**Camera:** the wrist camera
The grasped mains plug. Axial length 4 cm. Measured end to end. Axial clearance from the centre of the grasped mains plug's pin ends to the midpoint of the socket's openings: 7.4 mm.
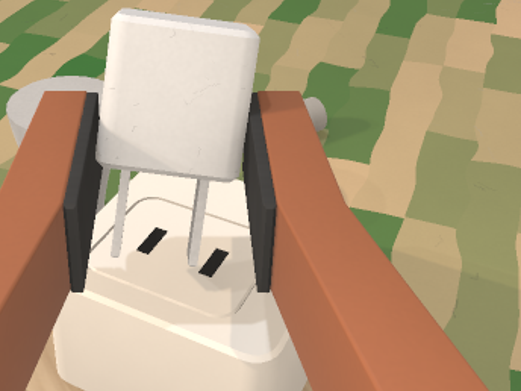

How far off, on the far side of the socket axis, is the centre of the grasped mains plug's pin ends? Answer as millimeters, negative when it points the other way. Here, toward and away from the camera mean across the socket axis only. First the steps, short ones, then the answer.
Bottom at (153, 255), socket at (182, 251)
Gap along the axis ≈ 7.4 mm
Pushed straight in, it lands at (154, 289)
Its miss has a component of 37.3 px toward the camera
Scale that way ≈ 3.9 px/mm
Offset = 37.3 / 3.9 = 9.6 mm
So: -9.6
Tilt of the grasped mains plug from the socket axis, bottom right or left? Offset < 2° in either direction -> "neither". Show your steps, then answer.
Bottom at (153, 255)
30 mm back along its center line: (177, 78)
If it were straight, that would be at (150, 99)
The difference has a component of 27.4 px right
At about 6.52 px/mm, that's 27.4 / 6.52 = 4.2 mm
Its top leans asin(4.2 / 30) = 8° that way, so its bottom points left
So: left
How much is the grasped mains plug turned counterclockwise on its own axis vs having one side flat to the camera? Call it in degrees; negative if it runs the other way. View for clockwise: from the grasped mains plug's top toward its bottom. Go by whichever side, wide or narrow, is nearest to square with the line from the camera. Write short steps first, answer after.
Across its bottom, its midline runs from (111, 250) to (196, 260)
Square to the camera, that would run from (111, 250) to (196, 261)
So it's rolled about 2° counterclockwise
So: 2
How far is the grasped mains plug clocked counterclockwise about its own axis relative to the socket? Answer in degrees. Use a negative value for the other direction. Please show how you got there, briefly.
Across its bottom, its midline runs from (111, 250) to (196, 260)
Matched to the socket, that would run from (117, 244) to (191, 267)
So it's rolled about 28° counterclockwise
So: 28
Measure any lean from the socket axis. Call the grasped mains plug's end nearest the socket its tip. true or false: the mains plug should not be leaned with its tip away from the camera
false
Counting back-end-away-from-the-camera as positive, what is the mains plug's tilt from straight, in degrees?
20 degrees
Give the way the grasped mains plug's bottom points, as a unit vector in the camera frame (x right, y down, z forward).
[-0.13, 0.98, 0.17]
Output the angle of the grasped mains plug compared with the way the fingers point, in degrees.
110°
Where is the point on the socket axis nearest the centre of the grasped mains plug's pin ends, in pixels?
(182, 218)
